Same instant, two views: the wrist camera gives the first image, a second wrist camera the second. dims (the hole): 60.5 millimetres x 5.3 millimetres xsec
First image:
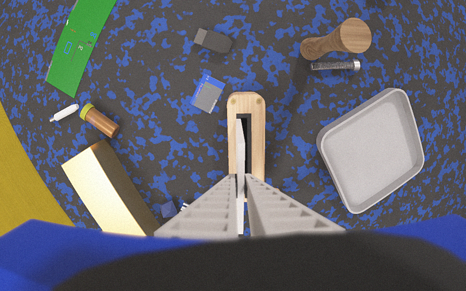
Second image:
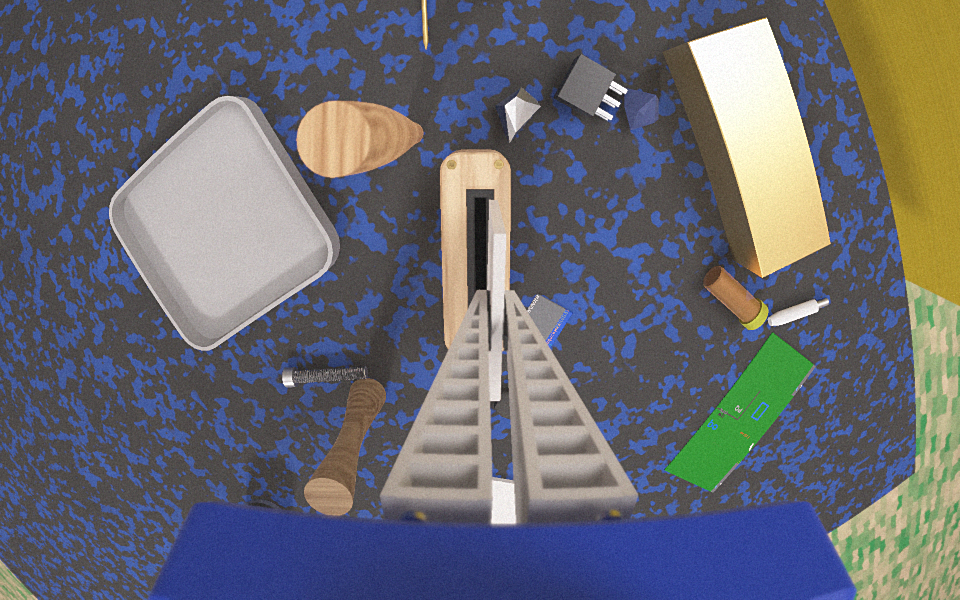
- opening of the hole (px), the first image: (244, 152)
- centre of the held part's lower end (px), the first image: (238, 152)
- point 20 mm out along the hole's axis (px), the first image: (245, 159)
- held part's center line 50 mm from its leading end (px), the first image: (239, 174)
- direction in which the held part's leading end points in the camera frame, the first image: [0.00, -0.27, 0.96]
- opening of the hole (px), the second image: (480, 261)
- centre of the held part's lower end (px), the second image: (491, 261)
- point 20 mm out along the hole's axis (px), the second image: (480, 272)
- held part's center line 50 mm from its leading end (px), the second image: (494, 295)
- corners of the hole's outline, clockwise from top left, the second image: (474, 197), (486, 197), (486, 320), (475, 320)
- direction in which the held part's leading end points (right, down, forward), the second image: [0.00, -0.33, 0.94]
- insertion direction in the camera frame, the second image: [0.00, -0.33, 0.94]
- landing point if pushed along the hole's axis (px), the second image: (491, 261)
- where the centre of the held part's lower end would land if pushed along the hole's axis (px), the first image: (238, 152)

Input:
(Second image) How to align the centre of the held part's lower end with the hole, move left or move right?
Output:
left

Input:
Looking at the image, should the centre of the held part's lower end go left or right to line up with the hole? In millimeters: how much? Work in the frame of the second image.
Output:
left, 5.4 mm

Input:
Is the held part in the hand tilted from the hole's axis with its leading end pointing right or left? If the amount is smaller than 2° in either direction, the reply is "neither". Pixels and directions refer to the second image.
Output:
neither

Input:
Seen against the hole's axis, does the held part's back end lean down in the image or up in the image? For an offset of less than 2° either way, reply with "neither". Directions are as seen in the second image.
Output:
neither

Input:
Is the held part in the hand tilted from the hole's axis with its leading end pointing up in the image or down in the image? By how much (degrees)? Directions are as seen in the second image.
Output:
0°

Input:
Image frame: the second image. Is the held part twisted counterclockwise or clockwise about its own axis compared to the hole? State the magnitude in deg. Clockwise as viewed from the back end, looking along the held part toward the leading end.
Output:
clockwise, 1°

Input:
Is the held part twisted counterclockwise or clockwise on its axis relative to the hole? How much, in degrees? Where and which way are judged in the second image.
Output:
clockwise, 1°

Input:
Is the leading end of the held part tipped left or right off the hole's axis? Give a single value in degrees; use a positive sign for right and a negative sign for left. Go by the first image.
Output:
0

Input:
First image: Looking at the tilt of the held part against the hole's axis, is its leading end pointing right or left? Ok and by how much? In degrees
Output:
0°
